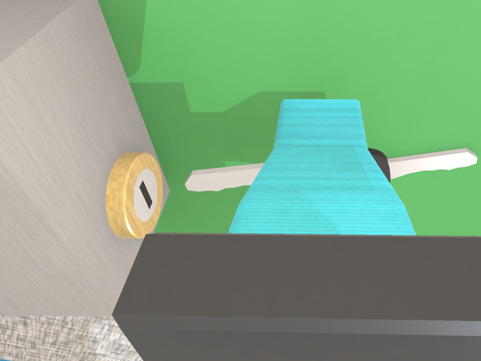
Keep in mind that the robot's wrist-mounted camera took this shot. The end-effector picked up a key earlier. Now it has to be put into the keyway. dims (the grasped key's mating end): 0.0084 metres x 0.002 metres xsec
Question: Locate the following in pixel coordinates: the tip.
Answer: (187, 184)

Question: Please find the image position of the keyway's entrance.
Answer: (146, 195)

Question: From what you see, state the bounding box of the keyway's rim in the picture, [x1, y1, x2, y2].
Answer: [139, 179, 152, 209]

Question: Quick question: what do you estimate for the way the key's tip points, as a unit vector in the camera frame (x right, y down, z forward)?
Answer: [-0.99, 0.11, 0.12]

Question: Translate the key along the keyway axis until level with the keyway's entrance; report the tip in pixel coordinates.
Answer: (150, 184)

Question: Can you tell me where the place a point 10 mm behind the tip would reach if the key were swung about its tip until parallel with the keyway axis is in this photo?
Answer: (222, 185)

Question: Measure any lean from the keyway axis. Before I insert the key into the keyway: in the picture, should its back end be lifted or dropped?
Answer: Dropped

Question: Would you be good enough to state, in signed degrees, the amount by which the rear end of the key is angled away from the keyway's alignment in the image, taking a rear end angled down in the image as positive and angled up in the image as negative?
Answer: -6°

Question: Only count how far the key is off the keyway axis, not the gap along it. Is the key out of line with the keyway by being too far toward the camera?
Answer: No

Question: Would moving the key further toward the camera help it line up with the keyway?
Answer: Yes

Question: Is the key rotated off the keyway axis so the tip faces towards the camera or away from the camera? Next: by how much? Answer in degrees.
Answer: 6 deg away

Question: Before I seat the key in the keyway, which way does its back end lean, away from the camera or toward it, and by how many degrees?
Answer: Toward the camera, by 6 degrees.

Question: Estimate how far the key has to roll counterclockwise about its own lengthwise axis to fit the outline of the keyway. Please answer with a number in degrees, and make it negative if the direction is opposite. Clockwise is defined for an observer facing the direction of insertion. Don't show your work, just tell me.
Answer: 2
